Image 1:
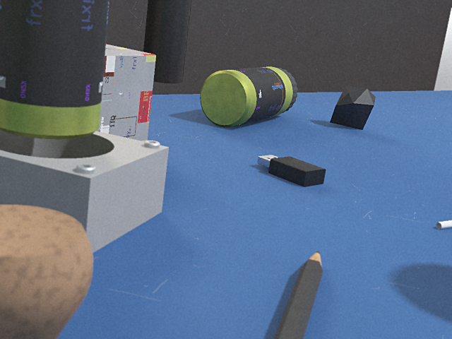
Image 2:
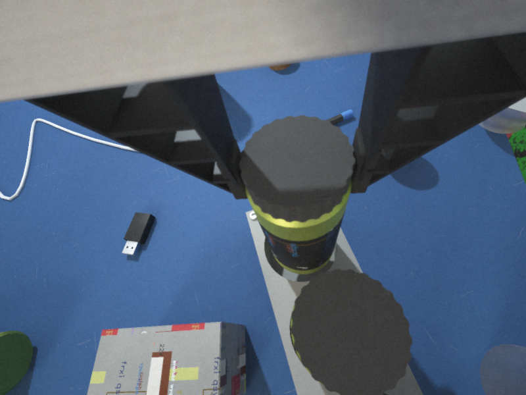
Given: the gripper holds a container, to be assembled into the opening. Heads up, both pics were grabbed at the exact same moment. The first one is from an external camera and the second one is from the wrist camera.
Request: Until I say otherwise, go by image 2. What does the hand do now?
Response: It's lined up and straight, so slide it straight in.
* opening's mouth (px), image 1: (50, 141)
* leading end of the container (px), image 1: (45, 127)
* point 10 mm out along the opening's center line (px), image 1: (51, 117)
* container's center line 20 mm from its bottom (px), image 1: (48, 78)
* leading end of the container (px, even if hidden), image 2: (301, 243)
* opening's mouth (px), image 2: (299, 244)
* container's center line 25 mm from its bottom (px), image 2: (300, 230)
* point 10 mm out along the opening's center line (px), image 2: (299, 239)
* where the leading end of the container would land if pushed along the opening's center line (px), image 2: (302, 245)
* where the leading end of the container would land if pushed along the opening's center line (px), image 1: (44, 140)
